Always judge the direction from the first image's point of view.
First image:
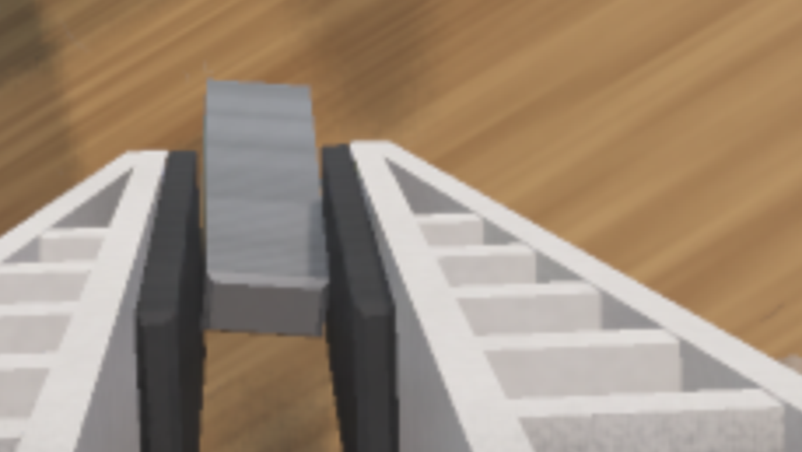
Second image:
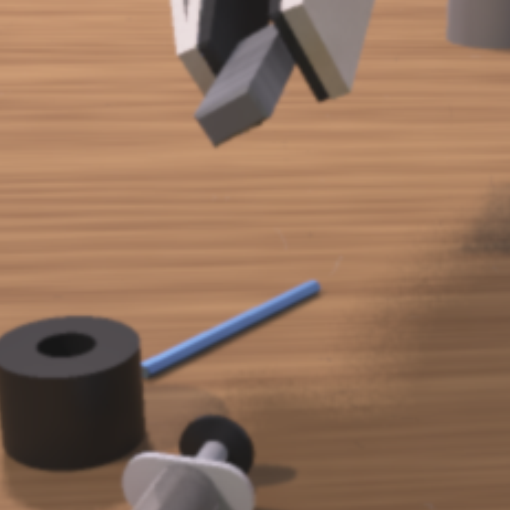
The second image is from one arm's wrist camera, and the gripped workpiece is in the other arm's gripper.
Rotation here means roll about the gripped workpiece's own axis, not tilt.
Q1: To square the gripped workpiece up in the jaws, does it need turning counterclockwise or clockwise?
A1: counterclockwise
